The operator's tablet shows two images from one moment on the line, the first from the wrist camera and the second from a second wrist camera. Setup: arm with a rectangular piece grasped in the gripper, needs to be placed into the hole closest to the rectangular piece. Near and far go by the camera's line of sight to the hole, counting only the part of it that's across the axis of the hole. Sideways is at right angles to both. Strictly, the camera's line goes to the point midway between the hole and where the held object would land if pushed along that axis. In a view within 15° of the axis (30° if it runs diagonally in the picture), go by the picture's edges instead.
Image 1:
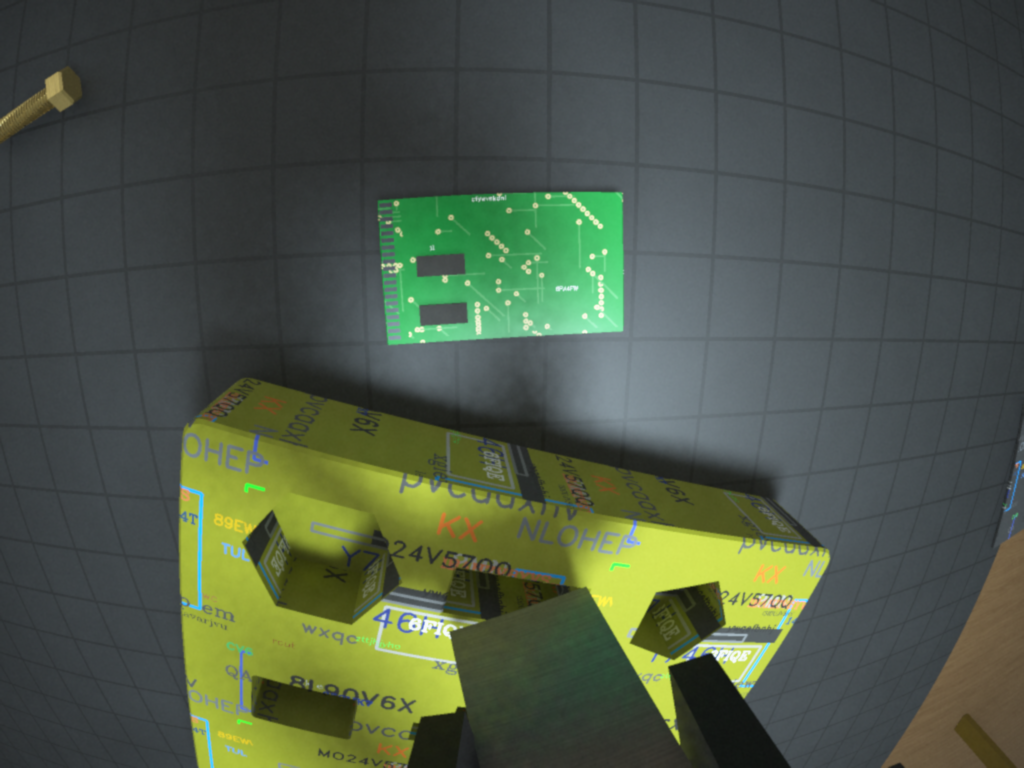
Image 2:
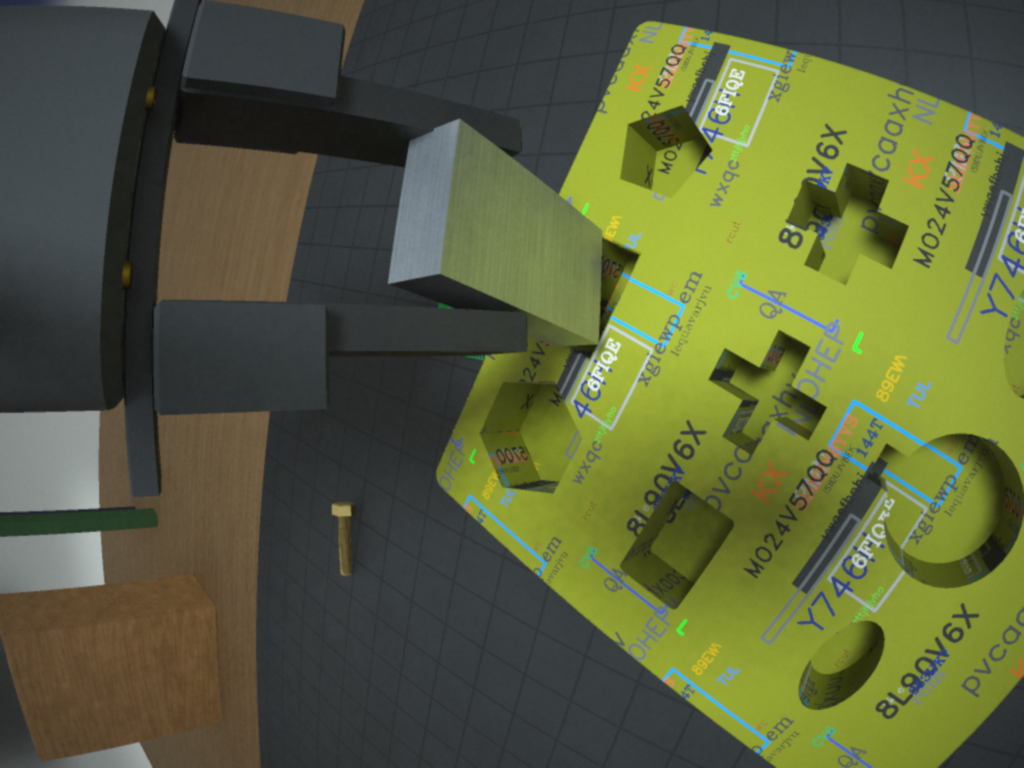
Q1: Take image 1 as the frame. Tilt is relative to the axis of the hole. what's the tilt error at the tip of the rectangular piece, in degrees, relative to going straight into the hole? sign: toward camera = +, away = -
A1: +1.6°
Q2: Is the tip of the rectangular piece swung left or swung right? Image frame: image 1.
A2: It's swung left.
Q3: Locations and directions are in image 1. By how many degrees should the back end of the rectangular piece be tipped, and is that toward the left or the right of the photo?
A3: 6.5°, toward the left.
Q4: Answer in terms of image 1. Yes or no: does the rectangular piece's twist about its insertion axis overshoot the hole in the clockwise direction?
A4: No
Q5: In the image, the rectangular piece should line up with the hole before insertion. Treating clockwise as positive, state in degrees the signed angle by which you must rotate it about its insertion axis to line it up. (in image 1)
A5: +30.0°
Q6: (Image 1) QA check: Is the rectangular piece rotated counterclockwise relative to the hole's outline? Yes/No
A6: Yes
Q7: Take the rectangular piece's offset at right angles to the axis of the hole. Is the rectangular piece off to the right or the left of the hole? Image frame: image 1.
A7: It's off to the right.
